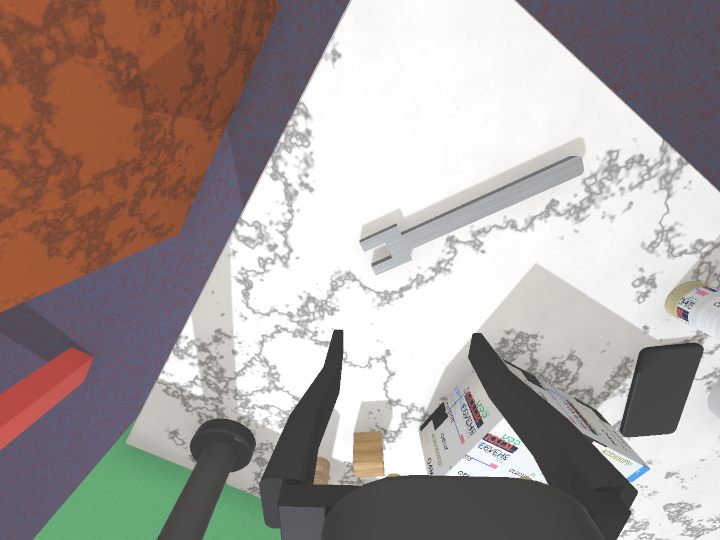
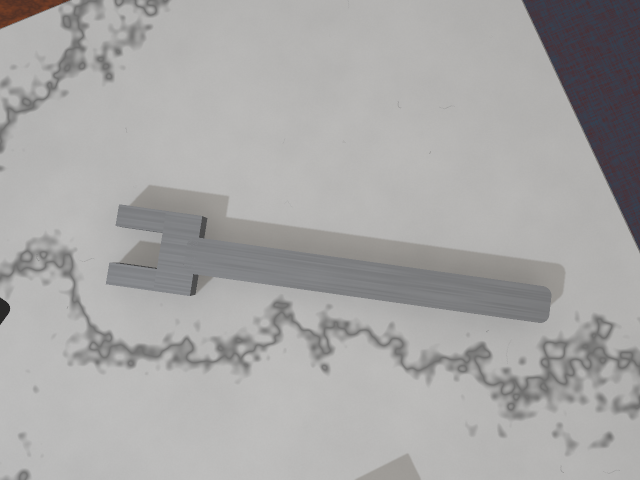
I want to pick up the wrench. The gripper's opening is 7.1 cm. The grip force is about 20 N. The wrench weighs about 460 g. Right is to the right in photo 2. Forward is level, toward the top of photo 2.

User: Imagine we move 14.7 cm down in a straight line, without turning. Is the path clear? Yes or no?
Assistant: Yes
